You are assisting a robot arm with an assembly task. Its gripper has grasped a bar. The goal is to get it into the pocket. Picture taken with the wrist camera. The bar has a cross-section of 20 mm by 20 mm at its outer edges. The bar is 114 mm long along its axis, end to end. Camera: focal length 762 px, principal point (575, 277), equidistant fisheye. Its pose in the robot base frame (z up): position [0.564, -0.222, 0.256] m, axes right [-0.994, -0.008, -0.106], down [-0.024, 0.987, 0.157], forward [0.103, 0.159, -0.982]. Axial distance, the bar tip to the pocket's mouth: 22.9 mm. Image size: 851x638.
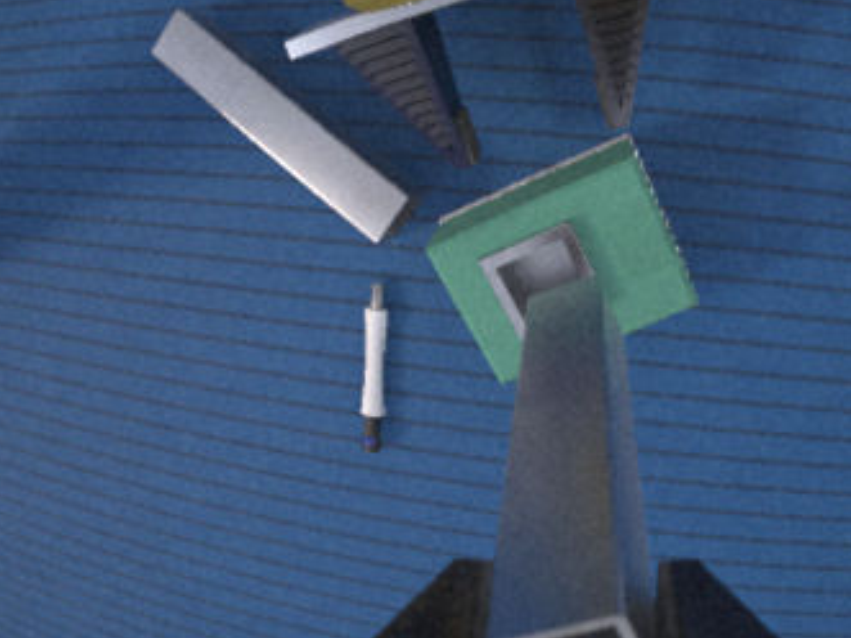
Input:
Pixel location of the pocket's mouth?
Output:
(544, 284)
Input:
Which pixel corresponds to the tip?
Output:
(576, 317)
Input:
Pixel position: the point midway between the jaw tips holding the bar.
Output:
(575, 587)
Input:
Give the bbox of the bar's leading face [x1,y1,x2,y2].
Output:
[526, 272, 624, 360]
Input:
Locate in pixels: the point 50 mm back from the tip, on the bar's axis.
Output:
(576, 422)
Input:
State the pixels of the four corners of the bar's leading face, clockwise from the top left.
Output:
(526, 297), (599, 272), (624, 338), (554, 360)
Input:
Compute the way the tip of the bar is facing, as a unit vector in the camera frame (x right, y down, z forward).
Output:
[0.00, -0.38, 0.92]
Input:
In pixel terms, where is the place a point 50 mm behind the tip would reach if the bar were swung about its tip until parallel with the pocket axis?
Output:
(576, 422)
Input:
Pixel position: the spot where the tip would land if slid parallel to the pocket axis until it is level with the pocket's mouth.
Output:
(576, 284)
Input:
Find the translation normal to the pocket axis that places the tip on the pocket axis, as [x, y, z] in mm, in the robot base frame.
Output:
[9.3, 0.4, 0.9]
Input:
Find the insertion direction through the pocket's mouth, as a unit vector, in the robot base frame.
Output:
[0.10, -0.23, -0.97]
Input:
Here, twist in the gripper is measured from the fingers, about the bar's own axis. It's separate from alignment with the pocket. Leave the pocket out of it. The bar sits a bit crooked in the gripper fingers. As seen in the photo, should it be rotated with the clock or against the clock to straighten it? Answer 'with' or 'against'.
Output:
with
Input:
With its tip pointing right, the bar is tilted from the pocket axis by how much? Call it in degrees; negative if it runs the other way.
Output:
0
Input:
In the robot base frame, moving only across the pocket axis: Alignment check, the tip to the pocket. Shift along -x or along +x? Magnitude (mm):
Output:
+x, 9.3 mm
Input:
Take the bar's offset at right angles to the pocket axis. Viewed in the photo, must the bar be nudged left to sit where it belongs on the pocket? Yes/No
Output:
Yes
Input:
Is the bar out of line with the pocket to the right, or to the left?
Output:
right
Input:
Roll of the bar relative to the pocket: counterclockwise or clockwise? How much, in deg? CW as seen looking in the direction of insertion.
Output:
clockwise, 5°
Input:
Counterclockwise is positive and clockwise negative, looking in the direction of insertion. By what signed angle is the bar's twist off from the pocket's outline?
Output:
-5°
